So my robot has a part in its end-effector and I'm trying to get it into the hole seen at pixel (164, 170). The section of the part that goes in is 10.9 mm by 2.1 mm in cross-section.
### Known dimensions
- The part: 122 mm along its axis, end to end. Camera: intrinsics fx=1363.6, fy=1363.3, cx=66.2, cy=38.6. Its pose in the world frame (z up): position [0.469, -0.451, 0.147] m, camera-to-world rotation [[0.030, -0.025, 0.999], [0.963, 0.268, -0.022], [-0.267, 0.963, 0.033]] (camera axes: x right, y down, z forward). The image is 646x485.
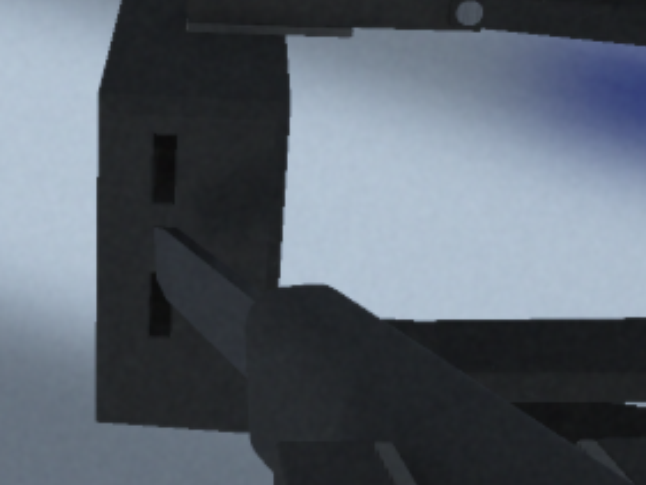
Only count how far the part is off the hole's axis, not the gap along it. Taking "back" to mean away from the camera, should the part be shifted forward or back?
forward
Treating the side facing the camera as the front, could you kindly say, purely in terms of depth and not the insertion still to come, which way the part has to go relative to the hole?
Toward the front
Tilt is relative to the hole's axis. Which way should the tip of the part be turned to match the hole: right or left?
Right
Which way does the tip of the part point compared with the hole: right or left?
Left
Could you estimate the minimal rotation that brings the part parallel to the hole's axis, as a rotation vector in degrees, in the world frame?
[5, 21, 13]
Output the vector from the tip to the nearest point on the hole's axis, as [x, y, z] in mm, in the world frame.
[-3.1, -2.1, -8.4]
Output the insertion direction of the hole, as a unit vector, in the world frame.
[0.94, 0.00, -0.35]
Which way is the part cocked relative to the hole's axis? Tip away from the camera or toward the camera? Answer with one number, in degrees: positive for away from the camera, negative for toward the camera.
19
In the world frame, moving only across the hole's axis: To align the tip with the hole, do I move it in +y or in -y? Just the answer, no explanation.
-y
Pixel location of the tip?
(158, 252)
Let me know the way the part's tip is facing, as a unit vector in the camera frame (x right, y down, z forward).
[-0.20, -0.08, 0.98]
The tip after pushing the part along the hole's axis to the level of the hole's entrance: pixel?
(161, 220)
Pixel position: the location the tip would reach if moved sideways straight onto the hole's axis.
(160, 200)
